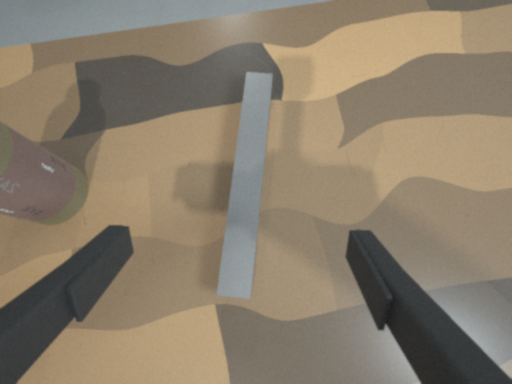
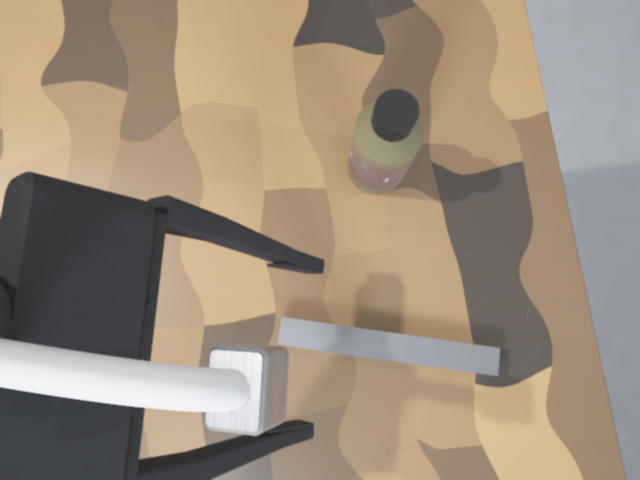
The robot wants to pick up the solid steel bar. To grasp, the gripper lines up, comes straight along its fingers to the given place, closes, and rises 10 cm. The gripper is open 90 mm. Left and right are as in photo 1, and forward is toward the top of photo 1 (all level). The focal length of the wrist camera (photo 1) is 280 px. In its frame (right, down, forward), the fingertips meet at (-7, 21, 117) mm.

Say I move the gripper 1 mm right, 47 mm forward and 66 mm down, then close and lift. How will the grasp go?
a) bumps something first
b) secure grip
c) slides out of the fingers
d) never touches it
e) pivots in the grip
b

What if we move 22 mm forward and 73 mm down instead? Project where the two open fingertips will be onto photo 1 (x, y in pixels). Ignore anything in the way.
(182, 222) and (312, 224)

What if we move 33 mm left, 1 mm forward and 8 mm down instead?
(68, 239) and (267, 244)
